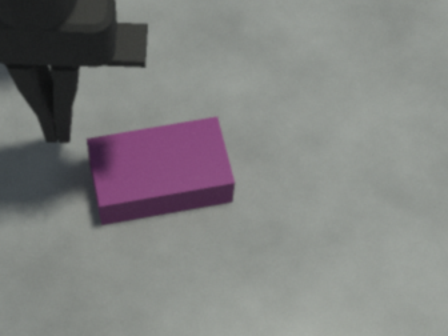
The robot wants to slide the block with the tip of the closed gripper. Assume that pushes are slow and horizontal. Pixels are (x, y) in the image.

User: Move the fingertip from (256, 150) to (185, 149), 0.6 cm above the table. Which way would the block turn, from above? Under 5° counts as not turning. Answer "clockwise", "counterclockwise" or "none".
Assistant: counterclockwise

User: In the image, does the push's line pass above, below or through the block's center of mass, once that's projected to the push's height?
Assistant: Above it

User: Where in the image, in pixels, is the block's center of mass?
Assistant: (159, 170)

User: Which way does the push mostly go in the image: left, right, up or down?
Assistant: left
